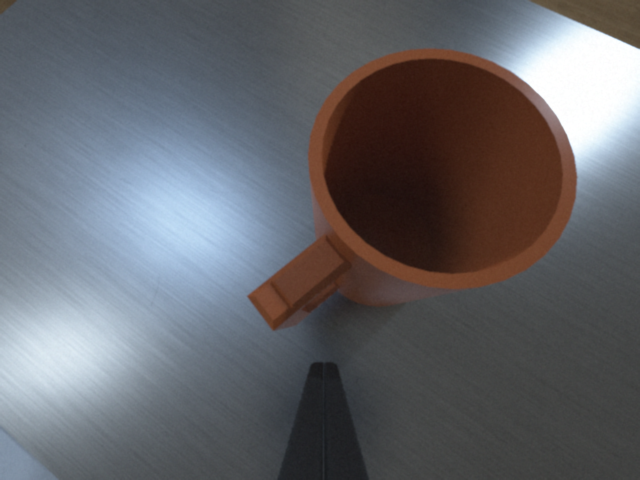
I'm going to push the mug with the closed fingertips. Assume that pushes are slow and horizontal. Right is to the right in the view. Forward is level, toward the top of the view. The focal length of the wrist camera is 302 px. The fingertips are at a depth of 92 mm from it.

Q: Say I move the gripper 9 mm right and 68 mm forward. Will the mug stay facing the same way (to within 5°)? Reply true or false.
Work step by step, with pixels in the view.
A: The push goes from (323, 369) to (348, 165).
In the view, it goes mostly up.
The center of mass is at (381, 231). Projected to the push's height, it's at (396, 209).
The push's line passes left of the center of mass.
Pushing up, left of the center of mass, turns it clockwise.
Answer: false

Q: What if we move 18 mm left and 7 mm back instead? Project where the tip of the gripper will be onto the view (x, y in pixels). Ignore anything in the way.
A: (264, 396)

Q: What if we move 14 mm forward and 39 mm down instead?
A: (323, 321)

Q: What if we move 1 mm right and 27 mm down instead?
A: (326, 358)

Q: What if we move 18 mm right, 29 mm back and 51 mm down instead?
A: (363, 421)

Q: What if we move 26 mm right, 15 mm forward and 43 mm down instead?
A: (382, 318)

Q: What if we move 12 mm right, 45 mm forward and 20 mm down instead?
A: (352, 243)

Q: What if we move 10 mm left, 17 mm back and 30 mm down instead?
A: (297, 405)
